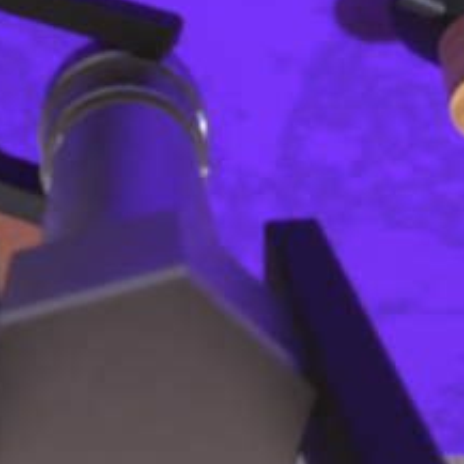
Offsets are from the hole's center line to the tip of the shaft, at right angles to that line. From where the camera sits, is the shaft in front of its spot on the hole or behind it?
in front
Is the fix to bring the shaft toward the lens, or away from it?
Away from the lens, 4 mm.
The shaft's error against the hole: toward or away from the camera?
Toward
